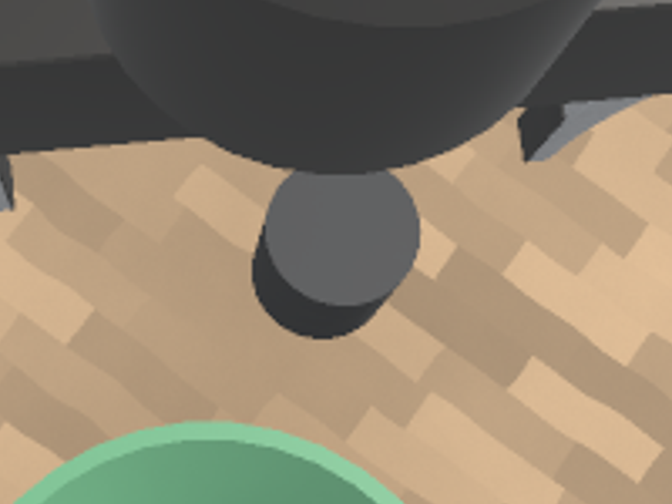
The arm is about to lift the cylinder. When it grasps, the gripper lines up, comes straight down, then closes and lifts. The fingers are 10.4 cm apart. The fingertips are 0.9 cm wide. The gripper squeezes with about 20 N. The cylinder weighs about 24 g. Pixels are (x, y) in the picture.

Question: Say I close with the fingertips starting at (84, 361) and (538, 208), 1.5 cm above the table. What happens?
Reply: It's held firmly, and lifts cleanly.
